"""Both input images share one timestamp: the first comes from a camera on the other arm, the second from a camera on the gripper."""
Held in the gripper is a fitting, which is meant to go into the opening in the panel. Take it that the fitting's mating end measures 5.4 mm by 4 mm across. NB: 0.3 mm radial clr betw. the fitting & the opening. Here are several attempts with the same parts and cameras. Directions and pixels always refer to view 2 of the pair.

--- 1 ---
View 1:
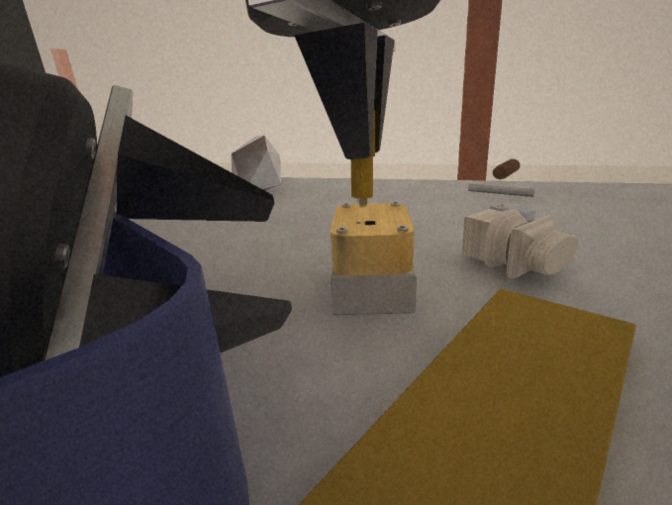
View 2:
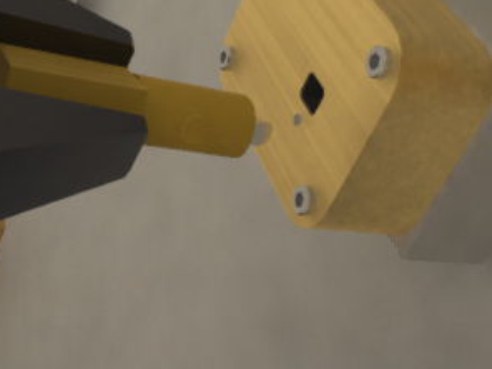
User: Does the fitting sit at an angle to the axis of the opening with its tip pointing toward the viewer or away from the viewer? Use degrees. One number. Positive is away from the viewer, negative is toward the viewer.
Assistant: 1
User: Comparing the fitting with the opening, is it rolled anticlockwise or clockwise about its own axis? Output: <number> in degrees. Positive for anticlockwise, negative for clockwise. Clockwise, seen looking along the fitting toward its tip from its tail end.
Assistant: 16
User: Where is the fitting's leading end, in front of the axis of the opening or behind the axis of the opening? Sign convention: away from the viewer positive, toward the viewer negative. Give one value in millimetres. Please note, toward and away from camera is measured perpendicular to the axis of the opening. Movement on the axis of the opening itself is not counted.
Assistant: -4.9
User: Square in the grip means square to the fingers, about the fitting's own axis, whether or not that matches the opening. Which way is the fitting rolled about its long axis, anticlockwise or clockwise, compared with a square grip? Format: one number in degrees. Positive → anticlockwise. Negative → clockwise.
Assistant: 31
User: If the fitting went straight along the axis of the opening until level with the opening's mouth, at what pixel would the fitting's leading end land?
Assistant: x=321, y=138
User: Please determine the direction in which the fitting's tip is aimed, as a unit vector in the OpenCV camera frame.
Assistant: [0.81, 0.16, 0.57]

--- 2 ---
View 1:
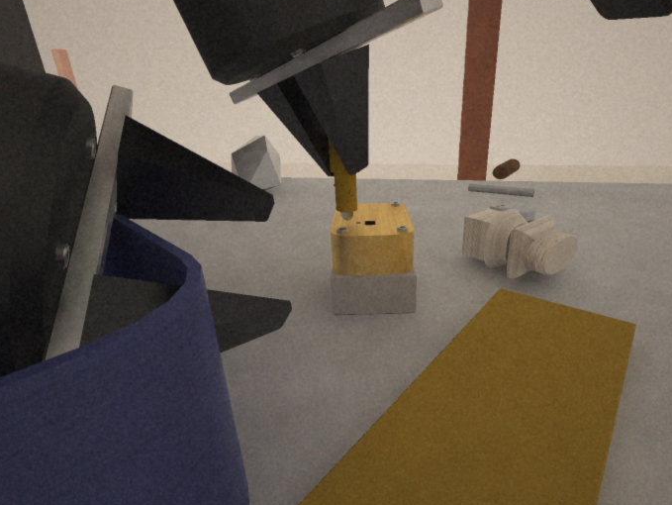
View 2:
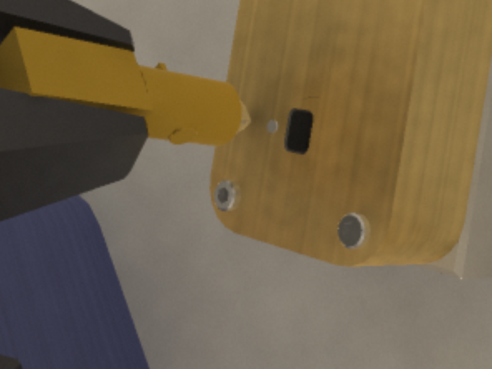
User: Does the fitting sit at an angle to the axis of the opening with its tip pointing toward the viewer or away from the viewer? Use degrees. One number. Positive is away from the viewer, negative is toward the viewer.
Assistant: 0
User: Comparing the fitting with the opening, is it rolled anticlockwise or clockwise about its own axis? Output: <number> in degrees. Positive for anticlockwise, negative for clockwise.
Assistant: 42
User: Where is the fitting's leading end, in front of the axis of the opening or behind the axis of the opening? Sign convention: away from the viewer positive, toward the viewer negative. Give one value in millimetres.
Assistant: 10.6
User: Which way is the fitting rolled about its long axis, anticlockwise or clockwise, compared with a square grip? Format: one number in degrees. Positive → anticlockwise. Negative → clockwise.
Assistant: 0
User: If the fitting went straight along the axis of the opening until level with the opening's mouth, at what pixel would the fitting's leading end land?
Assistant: x=251, y=118
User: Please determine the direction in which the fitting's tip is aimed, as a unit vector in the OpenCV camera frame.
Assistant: [0.65, 0.13, 0.75]

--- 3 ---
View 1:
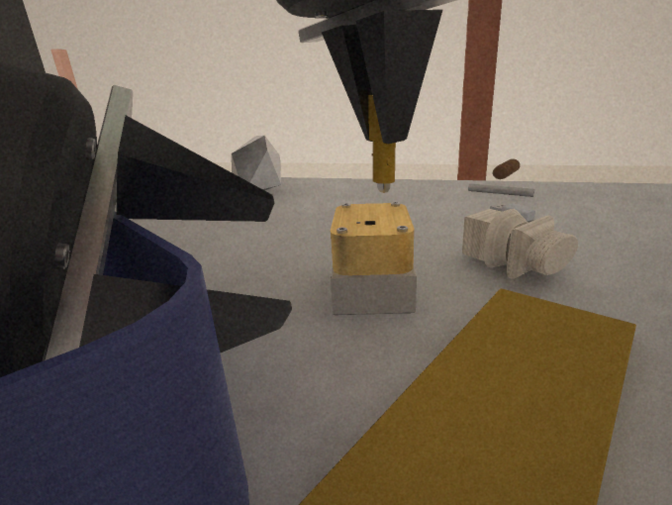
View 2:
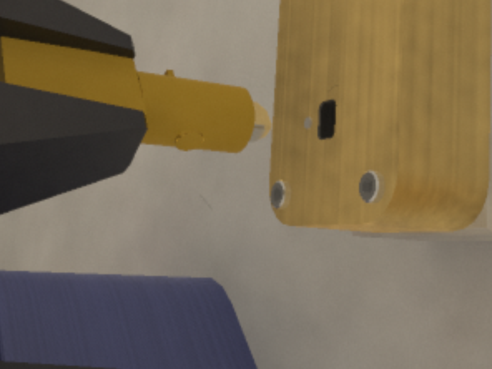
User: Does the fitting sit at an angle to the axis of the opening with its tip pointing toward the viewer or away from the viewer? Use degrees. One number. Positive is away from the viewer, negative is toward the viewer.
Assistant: 1
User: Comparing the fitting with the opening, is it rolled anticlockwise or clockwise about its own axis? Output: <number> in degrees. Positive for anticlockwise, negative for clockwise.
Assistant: 33
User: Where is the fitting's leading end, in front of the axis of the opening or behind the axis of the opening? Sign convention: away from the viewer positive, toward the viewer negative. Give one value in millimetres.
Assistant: -6.9
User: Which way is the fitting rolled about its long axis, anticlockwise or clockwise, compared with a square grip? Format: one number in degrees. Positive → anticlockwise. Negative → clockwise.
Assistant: 2
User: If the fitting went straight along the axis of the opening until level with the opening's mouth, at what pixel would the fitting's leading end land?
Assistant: x=347, y=135
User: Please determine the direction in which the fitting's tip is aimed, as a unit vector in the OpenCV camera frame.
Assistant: [0.81, 0.12, 0.57]
